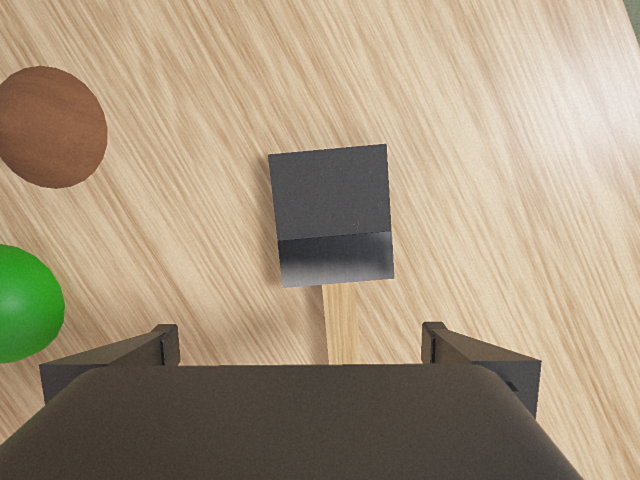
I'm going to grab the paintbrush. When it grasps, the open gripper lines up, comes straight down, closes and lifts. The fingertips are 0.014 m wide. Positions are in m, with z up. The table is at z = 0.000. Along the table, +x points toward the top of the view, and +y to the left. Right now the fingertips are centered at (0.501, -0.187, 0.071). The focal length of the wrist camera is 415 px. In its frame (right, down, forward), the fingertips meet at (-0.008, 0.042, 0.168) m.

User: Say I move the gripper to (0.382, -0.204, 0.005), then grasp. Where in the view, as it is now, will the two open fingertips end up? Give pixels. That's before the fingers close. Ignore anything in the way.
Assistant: (256, 475) and (415, 474)

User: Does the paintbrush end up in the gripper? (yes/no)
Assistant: no
